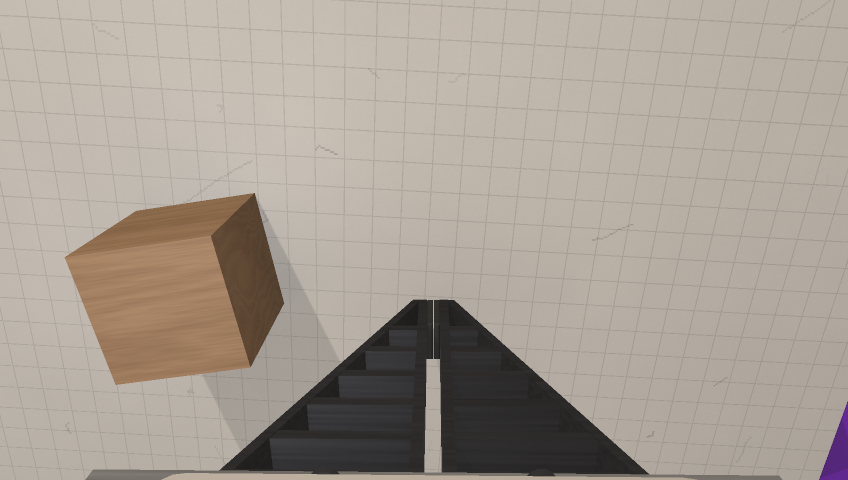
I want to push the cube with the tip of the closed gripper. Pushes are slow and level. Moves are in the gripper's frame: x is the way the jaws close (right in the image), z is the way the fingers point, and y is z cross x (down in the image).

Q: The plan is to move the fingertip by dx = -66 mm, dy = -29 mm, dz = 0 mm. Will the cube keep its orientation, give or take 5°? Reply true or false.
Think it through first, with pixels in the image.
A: The push goes from (433, 316) to (188, 219).
In the image, it goes mostly left.
The center of mass is at (189, 283). Projected to the push's height, it's at (200, 271).
The push's line passes above the center of mass.
Pushing left, above the center of mass, turns it counterclockwise.
Answer: false

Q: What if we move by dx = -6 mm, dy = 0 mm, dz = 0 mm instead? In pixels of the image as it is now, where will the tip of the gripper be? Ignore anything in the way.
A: (411, 316)

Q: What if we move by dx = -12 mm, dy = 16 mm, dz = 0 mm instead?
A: (393, 363)
